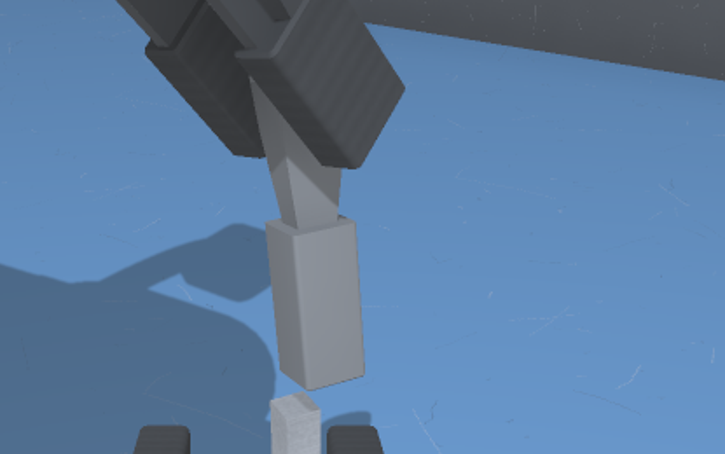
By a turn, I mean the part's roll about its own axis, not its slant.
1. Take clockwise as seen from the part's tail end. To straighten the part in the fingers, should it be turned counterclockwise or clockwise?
counterclockwise
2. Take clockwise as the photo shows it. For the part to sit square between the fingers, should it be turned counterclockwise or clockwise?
counterclockwise
